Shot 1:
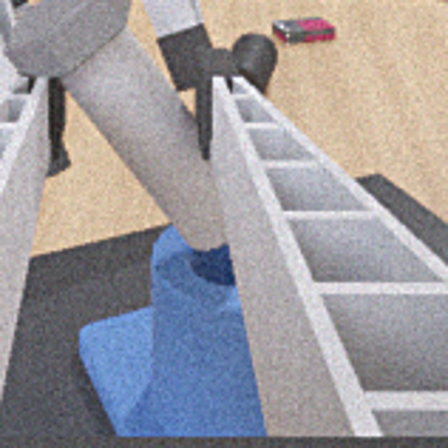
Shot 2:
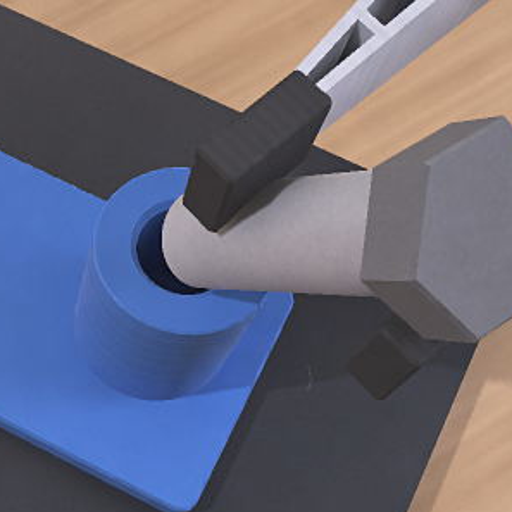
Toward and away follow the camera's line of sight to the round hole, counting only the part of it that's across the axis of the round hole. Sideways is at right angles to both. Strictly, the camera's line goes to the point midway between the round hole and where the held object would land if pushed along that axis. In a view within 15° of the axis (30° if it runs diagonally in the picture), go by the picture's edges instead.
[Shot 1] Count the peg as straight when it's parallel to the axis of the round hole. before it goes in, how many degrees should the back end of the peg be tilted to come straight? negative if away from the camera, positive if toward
-7.8°
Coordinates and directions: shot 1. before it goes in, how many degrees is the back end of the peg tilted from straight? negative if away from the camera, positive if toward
+7.8°
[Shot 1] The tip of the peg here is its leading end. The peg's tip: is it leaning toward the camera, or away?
away
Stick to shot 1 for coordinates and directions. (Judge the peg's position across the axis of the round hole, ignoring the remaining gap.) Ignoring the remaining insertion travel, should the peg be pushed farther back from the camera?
No.
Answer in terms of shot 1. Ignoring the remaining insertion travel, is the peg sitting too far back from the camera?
Yes.
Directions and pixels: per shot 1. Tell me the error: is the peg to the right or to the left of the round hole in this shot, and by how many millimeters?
To the left, 1.5 millimeters
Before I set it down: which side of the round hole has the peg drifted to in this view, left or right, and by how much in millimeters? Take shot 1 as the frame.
Left, 1.5 millimeters
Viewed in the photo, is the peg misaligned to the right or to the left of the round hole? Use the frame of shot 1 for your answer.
Left
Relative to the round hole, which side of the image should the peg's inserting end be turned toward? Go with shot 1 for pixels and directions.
Left
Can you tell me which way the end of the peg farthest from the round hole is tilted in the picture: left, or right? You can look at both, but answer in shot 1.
Left
